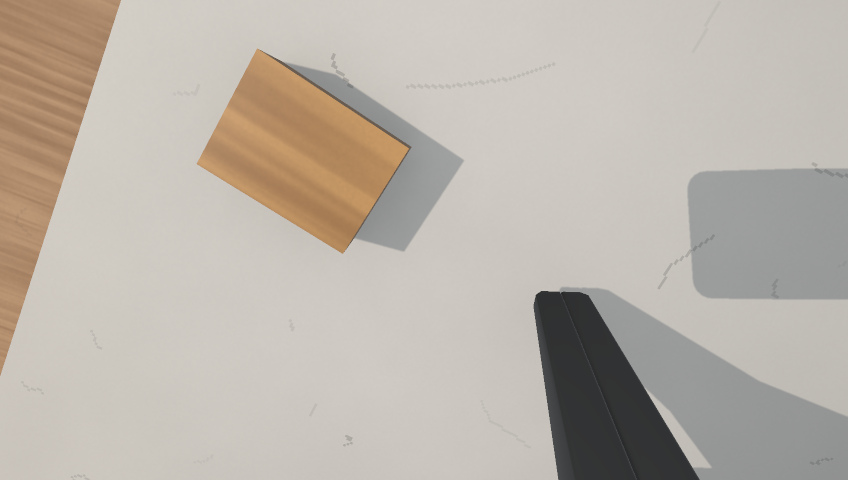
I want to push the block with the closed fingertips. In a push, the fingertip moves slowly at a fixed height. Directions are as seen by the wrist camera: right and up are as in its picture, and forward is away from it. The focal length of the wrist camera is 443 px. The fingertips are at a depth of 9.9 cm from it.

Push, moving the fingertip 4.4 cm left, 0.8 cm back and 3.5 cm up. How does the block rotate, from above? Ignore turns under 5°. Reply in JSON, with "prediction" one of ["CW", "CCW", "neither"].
{"prediction": "CCW"}
